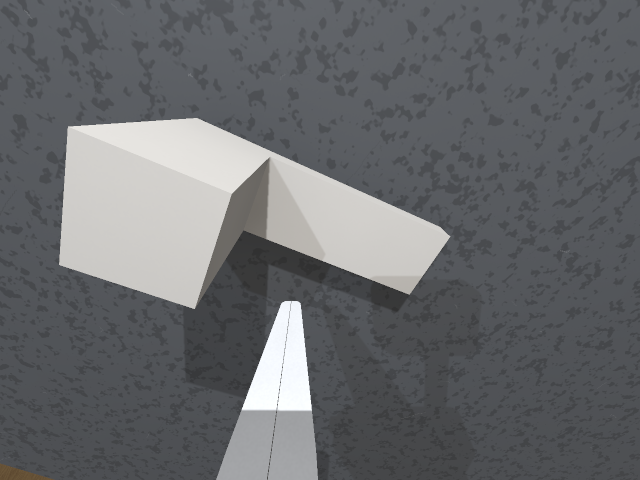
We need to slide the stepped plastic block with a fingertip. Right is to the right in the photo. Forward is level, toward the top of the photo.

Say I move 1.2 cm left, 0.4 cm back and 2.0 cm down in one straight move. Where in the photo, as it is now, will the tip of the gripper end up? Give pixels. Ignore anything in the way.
(270, 284)

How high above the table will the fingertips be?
2.2 cm

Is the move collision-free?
Yes
